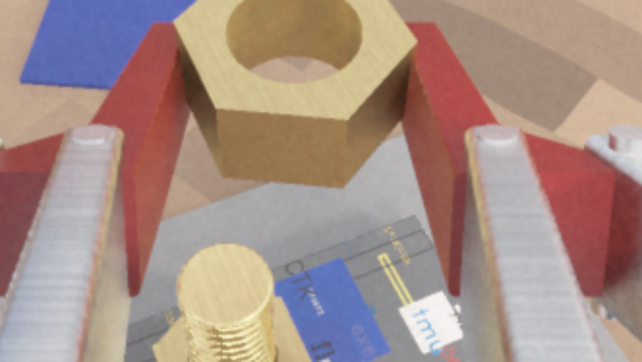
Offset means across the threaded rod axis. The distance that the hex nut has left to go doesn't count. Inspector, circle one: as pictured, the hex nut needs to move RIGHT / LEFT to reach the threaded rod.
Left
